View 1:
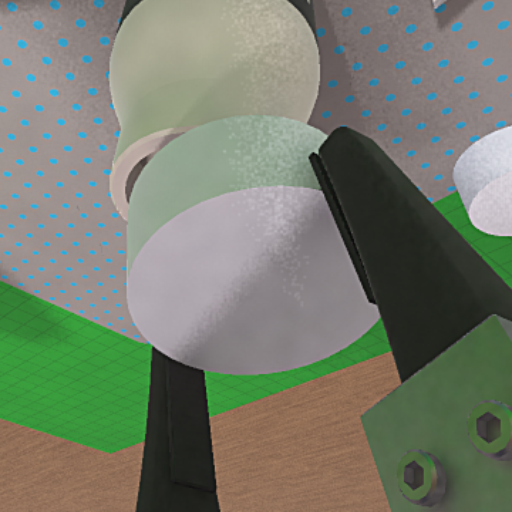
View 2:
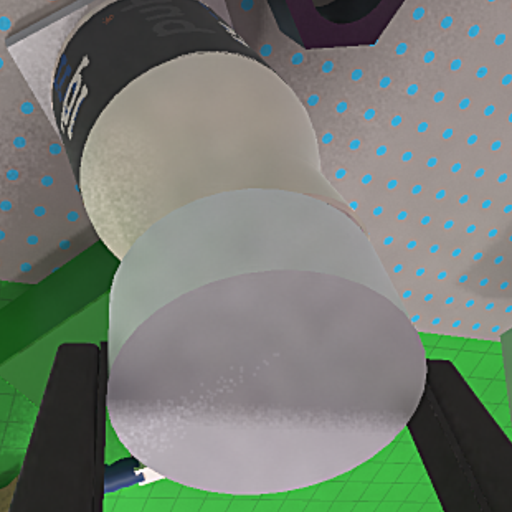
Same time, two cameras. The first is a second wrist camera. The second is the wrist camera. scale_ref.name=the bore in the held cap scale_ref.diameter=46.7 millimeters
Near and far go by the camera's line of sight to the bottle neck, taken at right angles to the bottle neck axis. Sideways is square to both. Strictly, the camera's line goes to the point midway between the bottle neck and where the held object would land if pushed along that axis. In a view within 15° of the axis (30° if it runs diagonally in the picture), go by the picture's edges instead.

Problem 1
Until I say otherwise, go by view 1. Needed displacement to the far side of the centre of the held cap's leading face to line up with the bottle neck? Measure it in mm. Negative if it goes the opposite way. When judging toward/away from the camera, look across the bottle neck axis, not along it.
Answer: 6
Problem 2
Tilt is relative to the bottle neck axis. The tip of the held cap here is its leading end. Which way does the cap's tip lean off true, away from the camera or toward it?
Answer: Away
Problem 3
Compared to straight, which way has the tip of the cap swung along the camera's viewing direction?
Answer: Away from the camera
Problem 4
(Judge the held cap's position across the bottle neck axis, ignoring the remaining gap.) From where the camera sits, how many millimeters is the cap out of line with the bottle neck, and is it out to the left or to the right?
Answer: 10 mm, to the right
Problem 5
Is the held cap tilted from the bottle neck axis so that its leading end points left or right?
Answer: left
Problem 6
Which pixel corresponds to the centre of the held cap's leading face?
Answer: [242, 214]
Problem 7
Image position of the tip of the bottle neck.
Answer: [201, 198]
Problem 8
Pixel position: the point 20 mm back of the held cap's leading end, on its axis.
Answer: [258, 280]
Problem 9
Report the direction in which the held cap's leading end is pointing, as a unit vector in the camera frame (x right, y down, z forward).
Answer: [-0.01, -0.59, 0.81]
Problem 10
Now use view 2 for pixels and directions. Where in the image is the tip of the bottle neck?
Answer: [270, 289]
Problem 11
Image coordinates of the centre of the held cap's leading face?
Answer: [244, 306]
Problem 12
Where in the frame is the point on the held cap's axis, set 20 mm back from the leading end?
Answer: [261, 382]
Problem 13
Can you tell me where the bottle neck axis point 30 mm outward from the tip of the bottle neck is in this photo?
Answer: [337, 399]
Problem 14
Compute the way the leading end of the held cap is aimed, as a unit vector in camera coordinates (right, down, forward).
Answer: [-0.01, -0.59, 0.81]
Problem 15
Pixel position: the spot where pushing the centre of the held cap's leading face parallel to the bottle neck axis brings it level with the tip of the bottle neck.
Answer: [227, 275]
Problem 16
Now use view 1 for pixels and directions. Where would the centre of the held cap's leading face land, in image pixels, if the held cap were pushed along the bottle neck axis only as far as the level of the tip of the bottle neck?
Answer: [243, 183]
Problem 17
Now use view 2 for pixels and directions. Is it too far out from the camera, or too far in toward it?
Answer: Too far in toward the camera, 10 mm.
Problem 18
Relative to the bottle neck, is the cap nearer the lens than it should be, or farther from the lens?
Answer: Nearer
